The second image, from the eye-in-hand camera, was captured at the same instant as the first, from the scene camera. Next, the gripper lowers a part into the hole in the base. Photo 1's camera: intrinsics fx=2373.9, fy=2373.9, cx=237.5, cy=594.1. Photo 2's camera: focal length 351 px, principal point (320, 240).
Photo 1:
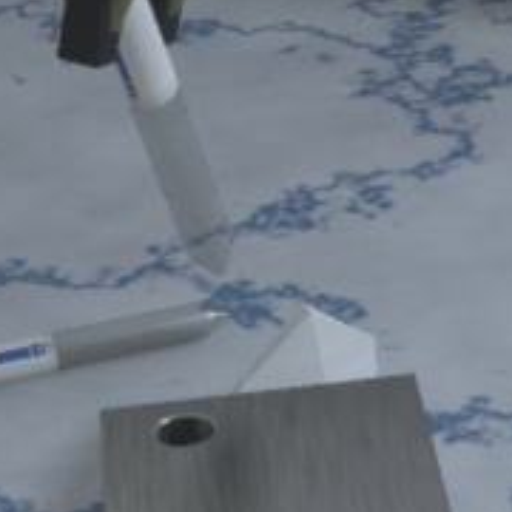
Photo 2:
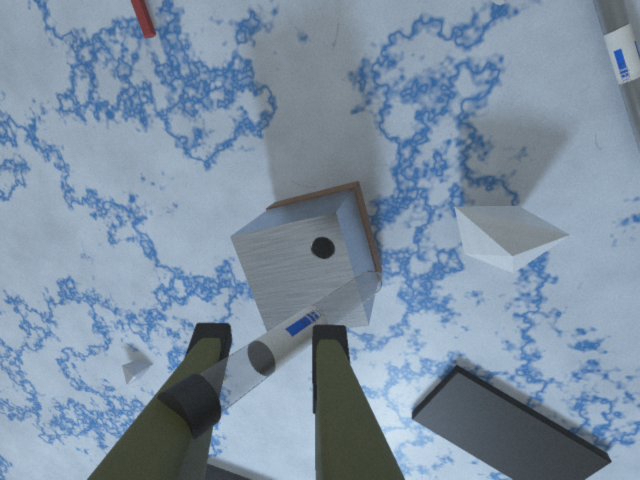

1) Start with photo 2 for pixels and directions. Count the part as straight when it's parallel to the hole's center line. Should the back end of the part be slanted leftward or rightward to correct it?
It should be slanted rightward.

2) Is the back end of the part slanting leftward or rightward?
It slants leftward.

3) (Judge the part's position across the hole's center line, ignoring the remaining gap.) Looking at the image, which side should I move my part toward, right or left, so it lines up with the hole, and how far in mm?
Left, 28.5 mm

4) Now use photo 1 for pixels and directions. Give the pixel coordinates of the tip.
(221, 272)

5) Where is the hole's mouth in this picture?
(184, 429)

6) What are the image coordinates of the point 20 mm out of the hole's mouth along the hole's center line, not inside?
(173, 337)

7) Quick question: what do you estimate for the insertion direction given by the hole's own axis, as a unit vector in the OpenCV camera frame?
[0.09, 0.82, 0.57]

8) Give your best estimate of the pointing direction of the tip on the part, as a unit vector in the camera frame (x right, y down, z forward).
[0.25, 0.58, 0.78]

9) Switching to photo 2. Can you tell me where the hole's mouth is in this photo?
(322, 248)

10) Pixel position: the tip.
(380, 275)

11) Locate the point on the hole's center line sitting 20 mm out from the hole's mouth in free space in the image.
(311, 265)

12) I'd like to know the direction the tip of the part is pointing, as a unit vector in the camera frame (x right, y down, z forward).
[0.56, -0.21, 0.80]

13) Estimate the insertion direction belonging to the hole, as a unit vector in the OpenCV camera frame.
[0.25, -0.35, 0.90]

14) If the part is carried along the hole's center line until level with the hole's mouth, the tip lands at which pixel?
(383, 258)

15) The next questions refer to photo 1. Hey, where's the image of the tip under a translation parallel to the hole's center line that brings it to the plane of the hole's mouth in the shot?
(230, 354)

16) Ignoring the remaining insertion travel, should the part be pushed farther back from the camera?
No.

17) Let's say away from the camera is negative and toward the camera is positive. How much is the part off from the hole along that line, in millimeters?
-27.6 mm

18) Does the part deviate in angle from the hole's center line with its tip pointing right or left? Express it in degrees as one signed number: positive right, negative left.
+11

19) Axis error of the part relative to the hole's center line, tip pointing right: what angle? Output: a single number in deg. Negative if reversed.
+11
